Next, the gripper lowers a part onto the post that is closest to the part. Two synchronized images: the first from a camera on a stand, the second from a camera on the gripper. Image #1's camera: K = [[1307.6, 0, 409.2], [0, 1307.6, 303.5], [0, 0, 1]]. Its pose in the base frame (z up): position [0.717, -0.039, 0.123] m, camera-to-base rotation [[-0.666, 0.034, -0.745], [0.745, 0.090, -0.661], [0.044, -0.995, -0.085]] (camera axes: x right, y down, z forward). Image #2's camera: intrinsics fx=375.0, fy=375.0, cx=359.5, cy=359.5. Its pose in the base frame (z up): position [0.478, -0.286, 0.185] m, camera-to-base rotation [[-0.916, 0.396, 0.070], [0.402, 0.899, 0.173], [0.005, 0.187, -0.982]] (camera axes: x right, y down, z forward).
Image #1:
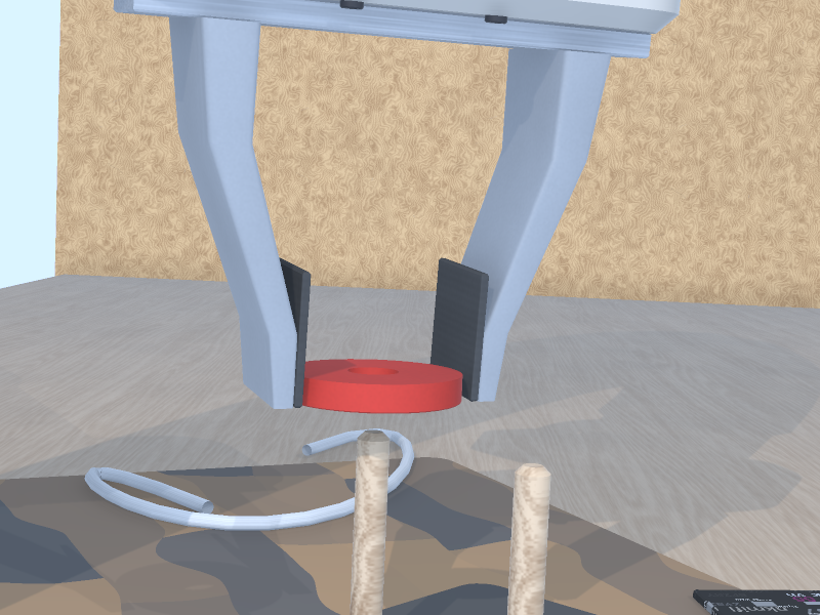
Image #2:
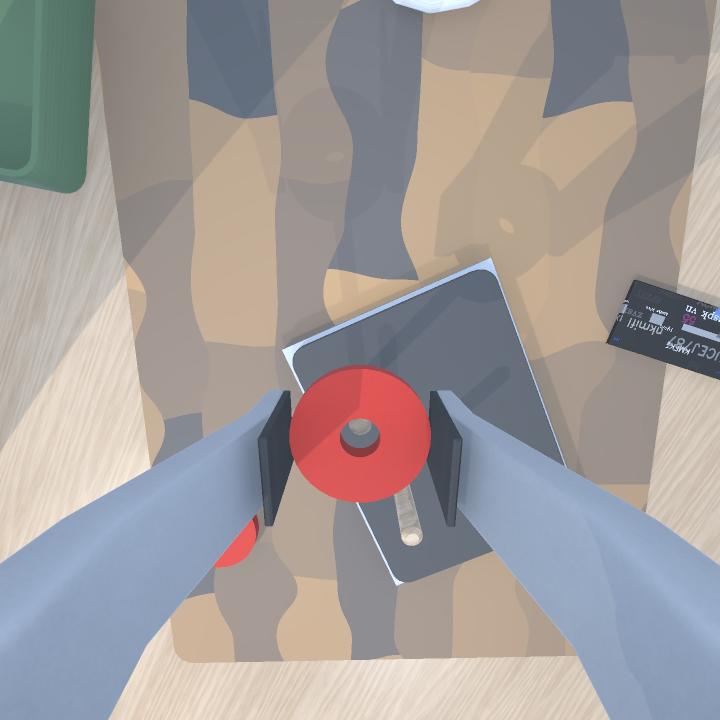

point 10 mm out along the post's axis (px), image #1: (375, 389)
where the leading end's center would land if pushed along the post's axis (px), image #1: (370, 430)
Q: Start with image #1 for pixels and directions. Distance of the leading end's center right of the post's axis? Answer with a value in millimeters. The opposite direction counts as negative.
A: -0.7
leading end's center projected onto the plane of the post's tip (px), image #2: (360, 421)
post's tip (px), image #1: (373, 431)
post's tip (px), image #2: (360, 425)
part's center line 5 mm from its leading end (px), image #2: (360, 436)
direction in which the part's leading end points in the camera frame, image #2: [0.00, -0.19, 0.98]
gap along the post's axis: 7.6 mm
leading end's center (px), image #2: (360, 430)
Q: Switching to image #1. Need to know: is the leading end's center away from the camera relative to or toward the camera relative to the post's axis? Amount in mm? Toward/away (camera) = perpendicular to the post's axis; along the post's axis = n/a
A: away, 1.4 mm
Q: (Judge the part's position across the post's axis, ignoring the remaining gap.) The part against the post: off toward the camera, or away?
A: away
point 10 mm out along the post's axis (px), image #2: (360, 437)
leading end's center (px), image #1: (372, 398)
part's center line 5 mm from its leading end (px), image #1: (373, 377)
